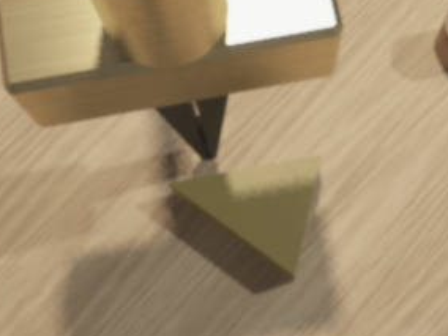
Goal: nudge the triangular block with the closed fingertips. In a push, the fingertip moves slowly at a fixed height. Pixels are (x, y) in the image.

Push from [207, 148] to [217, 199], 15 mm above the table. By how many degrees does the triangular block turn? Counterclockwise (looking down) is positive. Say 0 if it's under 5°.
21
